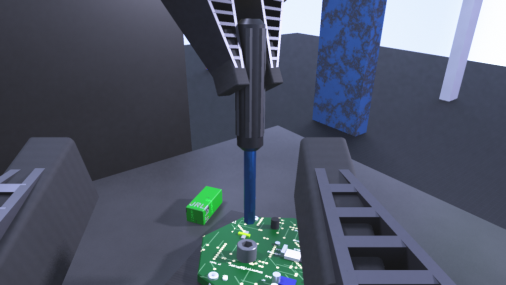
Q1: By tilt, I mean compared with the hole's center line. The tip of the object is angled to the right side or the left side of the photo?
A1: It is angled to the right side.
